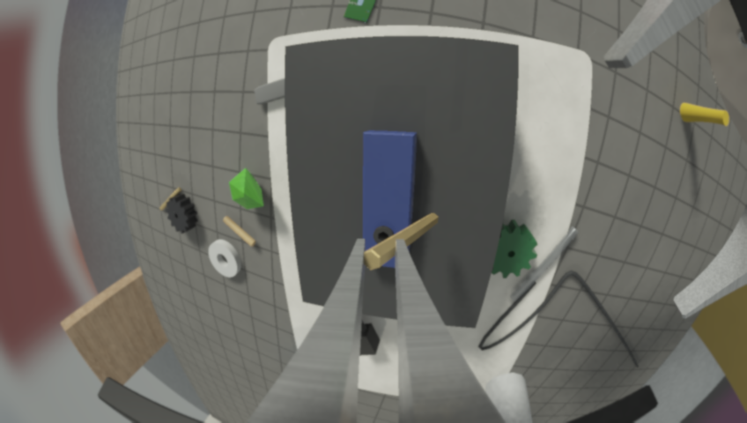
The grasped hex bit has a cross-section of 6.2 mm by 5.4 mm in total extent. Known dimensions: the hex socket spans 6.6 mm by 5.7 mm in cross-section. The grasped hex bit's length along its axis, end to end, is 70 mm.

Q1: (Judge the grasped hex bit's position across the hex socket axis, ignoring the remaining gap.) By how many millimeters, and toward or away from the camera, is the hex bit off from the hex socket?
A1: 22.1 mm toward the camera.
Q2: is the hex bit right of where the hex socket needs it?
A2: yes
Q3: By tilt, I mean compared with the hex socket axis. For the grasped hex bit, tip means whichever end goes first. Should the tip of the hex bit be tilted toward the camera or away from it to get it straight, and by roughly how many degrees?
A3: Toward the camera, 8°
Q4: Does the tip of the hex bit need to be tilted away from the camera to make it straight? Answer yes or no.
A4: no
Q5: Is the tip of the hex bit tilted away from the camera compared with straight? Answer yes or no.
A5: yes
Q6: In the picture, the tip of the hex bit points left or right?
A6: right
